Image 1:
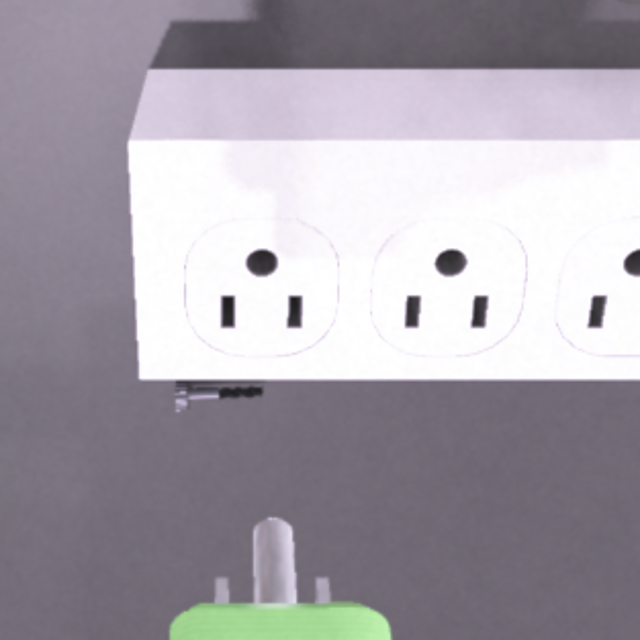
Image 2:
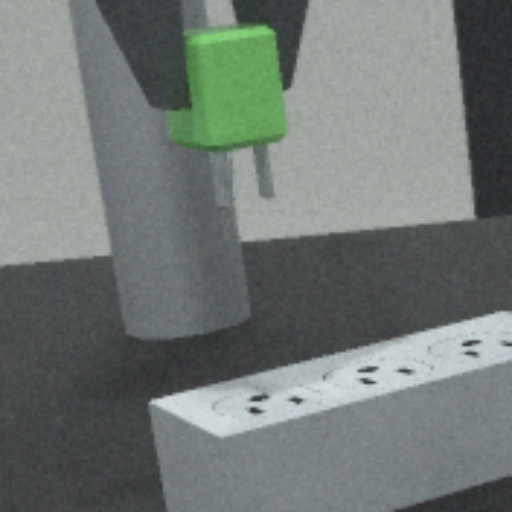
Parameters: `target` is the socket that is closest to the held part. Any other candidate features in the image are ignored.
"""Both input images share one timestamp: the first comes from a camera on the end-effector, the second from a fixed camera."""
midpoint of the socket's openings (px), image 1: [261, 289]
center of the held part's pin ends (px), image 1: [272, 563]
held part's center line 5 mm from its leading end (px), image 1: [273, 602]
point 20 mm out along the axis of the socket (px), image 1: [264, 364]
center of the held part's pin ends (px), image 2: [238, 201]
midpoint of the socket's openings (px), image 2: [268, 401]
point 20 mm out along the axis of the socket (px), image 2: [257, 332]
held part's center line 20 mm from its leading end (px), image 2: [227, 126]
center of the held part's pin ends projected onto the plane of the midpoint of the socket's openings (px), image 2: [268, 402]
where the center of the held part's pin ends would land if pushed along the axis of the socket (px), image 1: [261, 289]

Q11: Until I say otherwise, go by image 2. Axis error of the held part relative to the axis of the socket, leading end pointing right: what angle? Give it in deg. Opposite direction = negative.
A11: 0

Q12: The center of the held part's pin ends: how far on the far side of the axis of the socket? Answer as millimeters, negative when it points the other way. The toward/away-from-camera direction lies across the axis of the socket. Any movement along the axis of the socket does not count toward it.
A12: 0.0

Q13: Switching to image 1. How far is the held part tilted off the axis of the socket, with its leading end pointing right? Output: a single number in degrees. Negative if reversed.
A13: 0
